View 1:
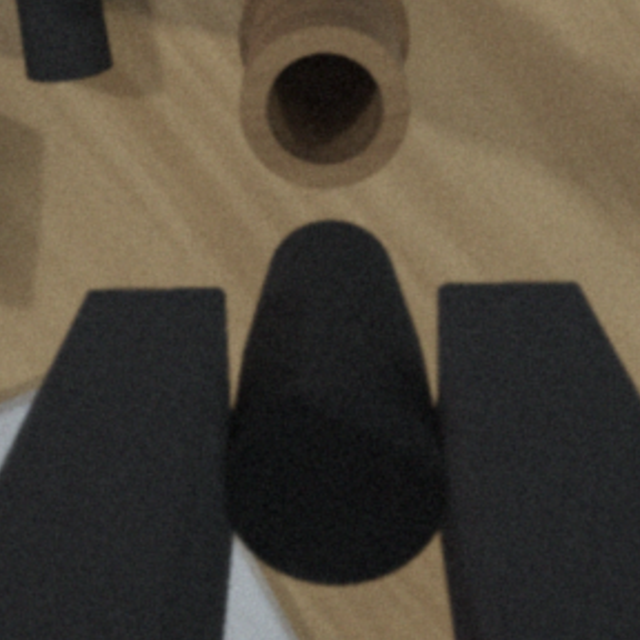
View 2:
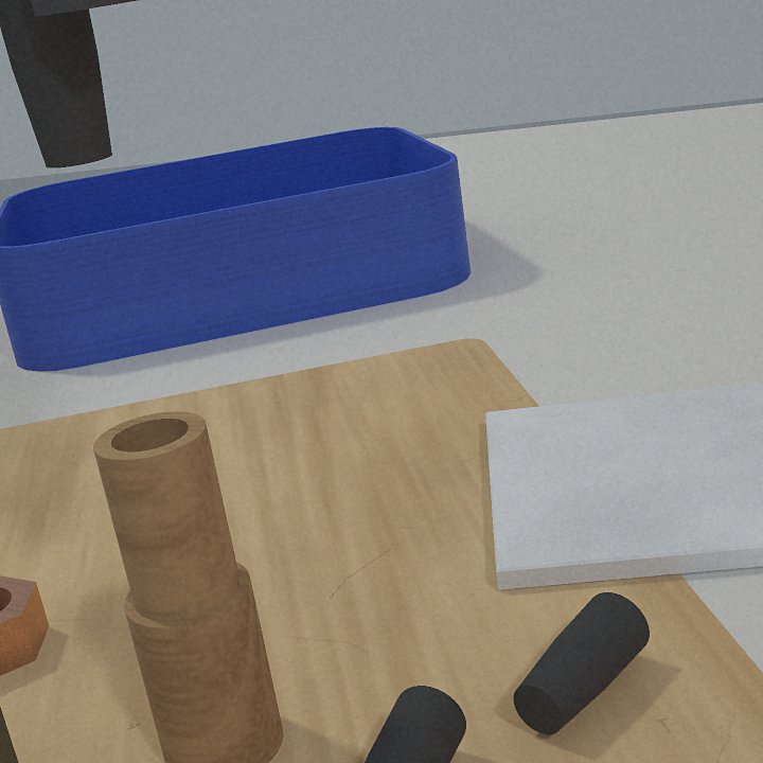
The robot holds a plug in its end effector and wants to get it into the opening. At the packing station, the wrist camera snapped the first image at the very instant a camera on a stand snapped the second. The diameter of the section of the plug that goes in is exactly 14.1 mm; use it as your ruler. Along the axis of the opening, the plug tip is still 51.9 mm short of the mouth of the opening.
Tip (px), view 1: (330, 278)
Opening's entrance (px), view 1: (324, 109)
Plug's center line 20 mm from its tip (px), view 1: (333, 390)
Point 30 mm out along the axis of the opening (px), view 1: (325, 196)
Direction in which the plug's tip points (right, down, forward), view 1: [0.03, -0.31, 0.95]
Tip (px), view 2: (79, 160)
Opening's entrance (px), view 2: (149, 434)
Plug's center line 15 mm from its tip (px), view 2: (57, 70)
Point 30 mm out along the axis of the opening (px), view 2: (113, 281)
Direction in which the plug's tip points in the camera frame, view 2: [0.14, 0.92, 0.36]
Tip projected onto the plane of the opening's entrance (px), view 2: (145, 436)
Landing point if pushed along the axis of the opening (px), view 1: (327, 103)
